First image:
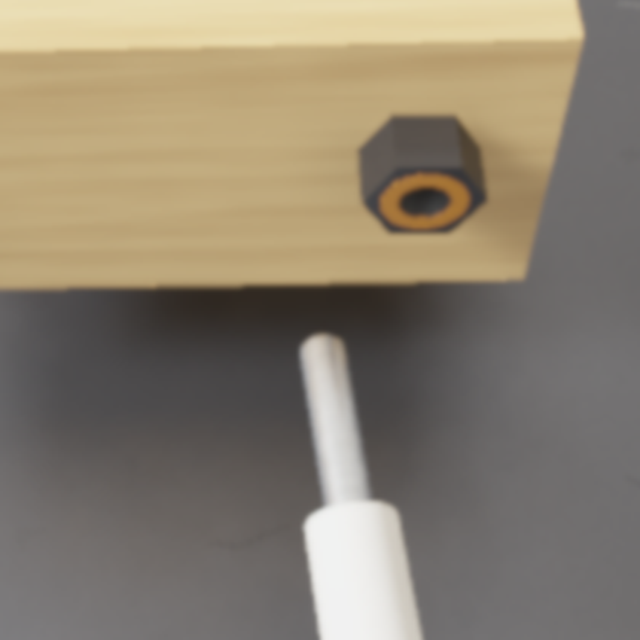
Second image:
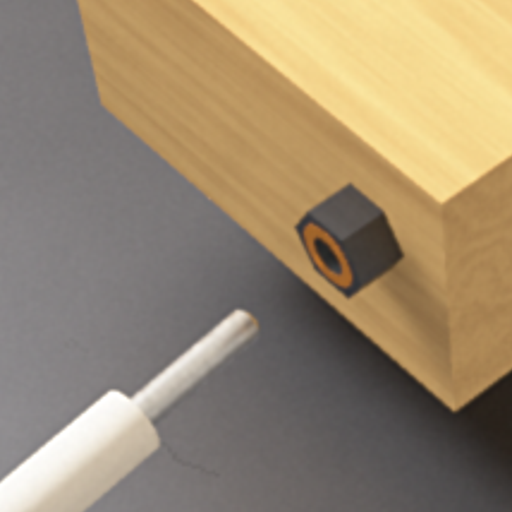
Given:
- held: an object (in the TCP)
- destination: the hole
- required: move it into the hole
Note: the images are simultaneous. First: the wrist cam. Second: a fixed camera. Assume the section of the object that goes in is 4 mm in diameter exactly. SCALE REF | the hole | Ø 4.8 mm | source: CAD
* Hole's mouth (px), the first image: (424, 202)
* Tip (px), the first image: (321, 343)
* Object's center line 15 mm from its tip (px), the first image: (346, 490)
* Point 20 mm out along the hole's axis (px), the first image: (446, 405)
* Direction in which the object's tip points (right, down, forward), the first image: [-0.11, -0.79, 0.61]
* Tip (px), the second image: (250, 321)
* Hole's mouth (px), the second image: (327, 256)
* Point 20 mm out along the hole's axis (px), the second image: (178, 358)
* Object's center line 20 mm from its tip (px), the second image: (120, 431)
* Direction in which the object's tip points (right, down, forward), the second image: [0.62, -0.62, 0.48]
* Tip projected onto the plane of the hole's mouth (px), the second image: (287, 296)
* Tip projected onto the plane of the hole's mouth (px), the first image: (319, 296)
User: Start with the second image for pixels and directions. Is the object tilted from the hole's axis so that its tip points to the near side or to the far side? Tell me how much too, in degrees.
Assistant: Far side, 4°
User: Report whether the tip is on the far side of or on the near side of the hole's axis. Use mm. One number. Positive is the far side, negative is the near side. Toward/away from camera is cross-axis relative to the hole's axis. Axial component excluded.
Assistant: +17
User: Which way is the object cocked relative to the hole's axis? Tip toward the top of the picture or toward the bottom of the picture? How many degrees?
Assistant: Up, 5°
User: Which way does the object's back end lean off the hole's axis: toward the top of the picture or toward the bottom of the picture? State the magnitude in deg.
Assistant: Down, 5°
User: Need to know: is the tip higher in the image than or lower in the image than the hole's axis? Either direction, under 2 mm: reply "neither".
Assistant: neither
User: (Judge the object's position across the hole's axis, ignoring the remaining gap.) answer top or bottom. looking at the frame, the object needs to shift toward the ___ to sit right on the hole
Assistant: top
